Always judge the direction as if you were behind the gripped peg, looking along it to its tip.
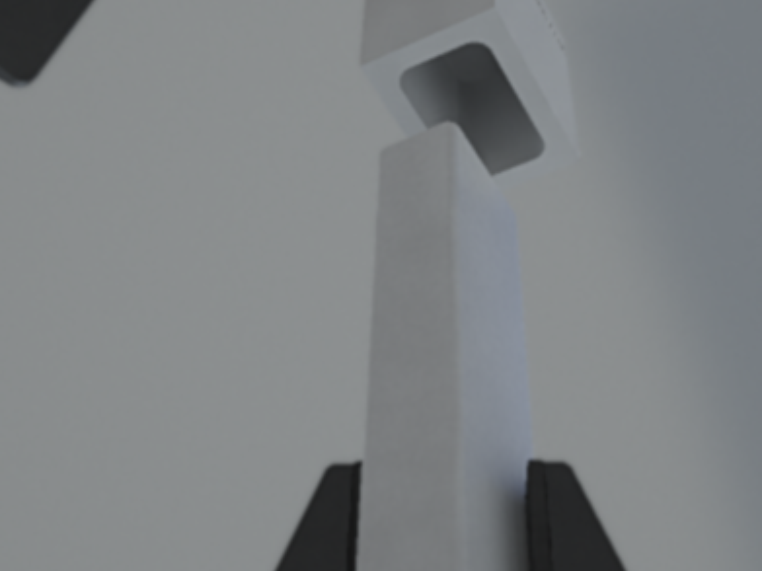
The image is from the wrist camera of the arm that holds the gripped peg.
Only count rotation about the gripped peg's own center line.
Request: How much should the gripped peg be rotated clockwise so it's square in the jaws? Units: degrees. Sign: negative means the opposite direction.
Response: +27
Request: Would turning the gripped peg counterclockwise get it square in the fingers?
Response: No
